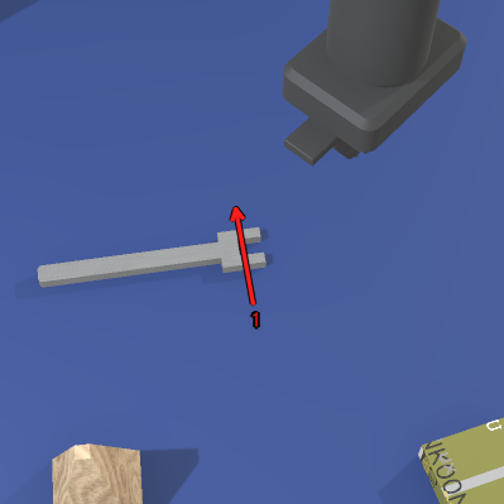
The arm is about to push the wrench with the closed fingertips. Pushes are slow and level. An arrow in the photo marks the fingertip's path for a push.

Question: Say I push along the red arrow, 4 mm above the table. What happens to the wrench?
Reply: It slides, and turns counterclockwise by about 35° (seen from above).

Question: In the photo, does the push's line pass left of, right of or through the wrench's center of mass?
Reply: Right of it

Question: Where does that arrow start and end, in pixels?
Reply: From (253, 303) to (235, 208)
